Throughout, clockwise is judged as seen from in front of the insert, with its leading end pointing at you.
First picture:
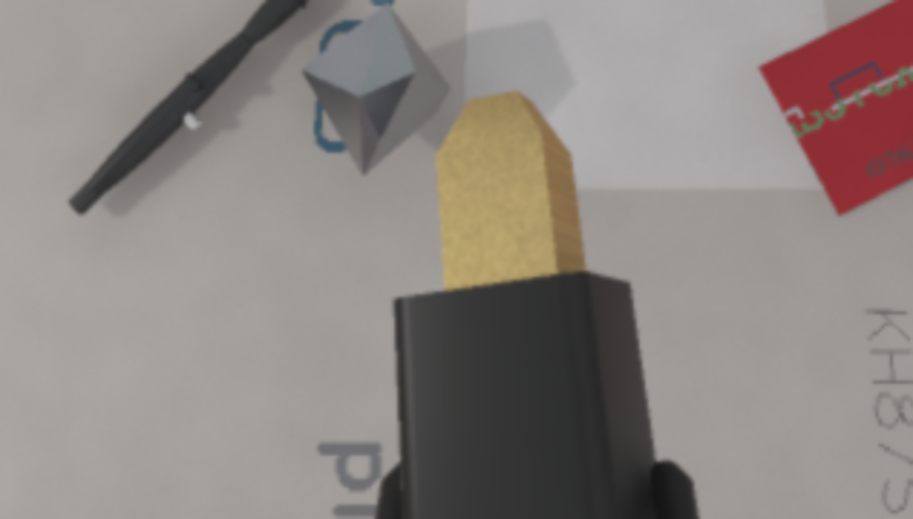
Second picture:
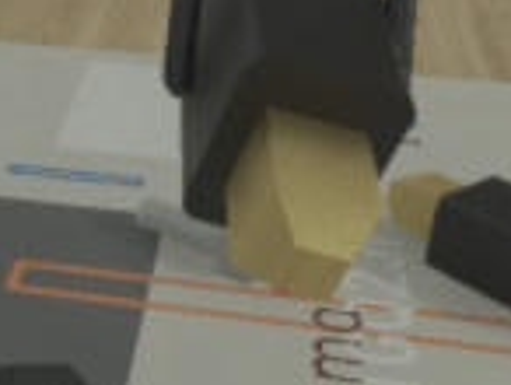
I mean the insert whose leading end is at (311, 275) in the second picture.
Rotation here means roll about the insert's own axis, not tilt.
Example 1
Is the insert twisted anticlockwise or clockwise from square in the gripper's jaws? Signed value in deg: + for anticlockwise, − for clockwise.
-18

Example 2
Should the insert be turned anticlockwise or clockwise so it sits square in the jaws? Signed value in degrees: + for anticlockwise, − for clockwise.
18
